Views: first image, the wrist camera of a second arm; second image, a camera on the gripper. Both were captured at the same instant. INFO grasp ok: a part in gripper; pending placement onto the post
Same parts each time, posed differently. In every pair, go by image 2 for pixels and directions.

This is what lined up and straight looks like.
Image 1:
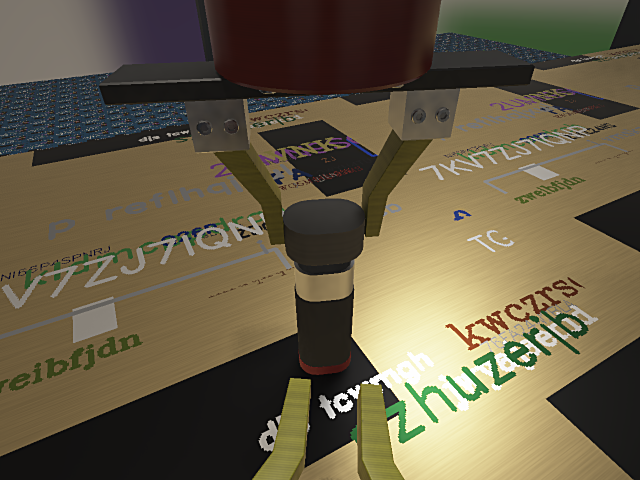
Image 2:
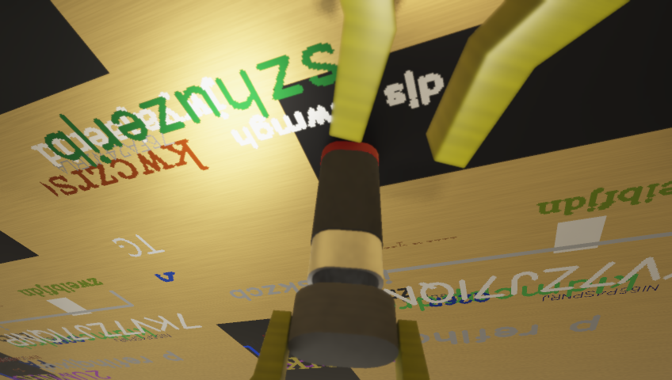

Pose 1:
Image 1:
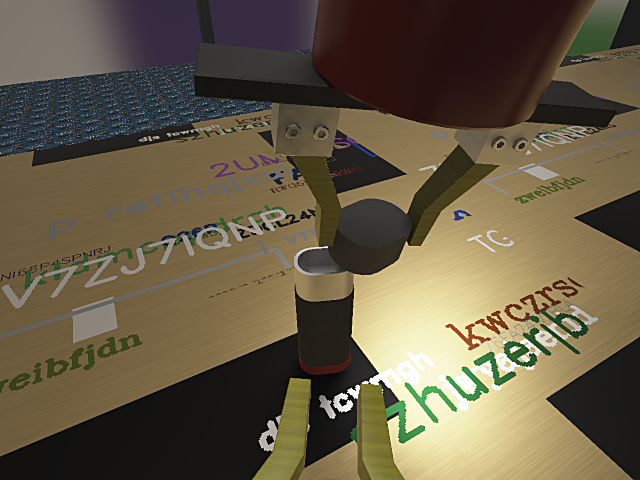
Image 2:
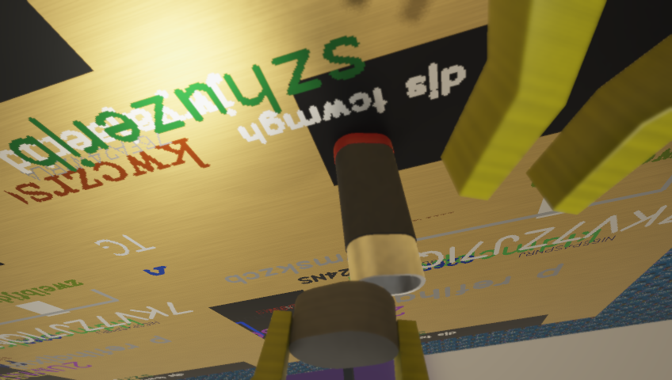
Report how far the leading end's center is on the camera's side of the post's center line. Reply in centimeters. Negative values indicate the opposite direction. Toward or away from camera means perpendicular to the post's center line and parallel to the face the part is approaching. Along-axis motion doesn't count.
+0.69
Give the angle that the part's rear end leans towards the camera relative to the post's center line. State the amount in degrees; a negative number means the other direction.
+8.9
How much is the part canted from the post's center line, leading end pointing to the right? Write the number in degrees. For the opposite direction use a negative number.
+6.9
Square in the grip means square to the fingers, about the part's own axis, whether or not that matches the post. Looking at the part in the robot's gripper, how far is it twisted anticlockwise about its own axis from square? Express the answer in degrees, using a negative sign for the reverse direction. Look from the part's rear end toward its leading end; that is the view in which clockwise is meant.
+29.9
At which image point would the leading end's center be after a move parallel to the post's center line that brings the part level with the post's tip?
(342, 283)
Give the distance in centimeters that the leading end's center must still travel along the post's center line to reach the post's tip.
0.66 cm

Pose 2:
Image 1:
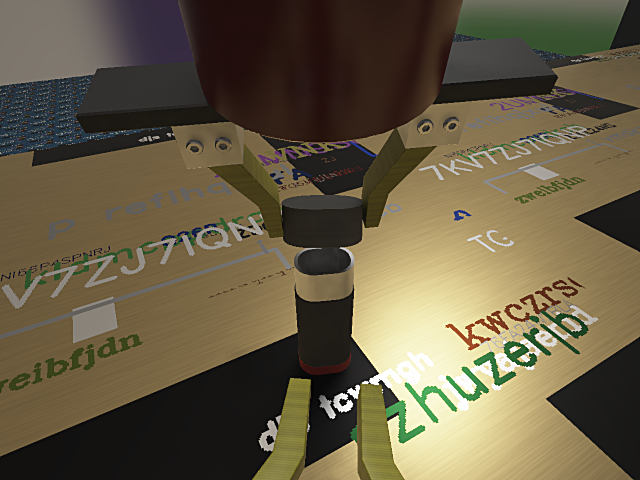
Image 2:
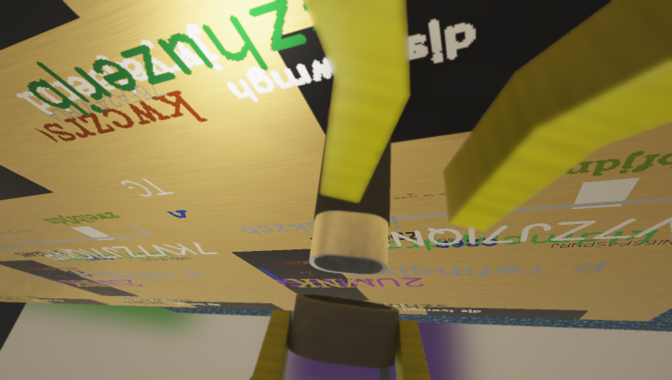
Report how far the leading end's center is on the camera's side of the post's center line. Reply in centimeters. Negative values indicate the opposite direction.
0.00
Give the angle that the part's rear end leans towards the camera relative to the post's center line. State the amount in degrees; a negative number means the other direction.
-18.0
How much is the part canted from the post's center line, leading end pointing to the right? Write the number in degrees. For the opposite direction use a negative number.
+2.8
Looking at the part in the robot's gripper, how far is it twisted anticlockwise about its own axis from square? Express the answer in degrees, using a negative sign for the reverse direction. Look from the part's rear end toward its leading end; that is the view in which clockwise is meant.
-6.5
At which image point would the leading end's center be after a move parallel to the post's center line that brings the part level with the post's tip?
(349, 265)
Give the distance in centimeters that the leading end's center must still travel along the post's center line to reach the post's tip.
1.17 cm

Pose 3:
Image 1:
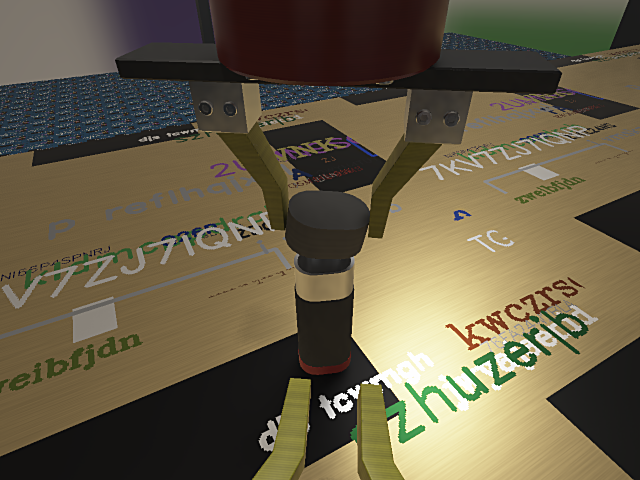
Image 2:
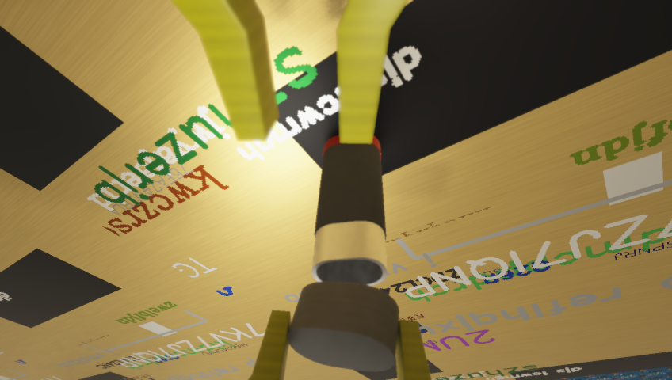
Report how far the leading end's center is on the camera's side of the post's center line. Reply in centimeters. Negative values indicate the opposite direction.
-0.09
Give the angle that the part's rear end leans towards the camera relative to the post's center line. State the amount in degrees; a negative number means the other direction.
+2.8
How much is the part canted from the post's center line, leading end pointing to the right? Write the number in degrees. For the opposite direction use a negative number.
+9.6
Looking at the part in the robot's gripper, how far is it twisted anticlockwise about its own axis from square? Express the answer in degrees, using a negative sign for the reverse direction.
+16.5
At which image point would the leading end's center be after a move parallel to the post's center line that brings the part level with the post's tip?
(349, 274)
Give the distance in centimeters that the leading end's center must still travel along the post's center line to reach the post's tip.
1.07 cm
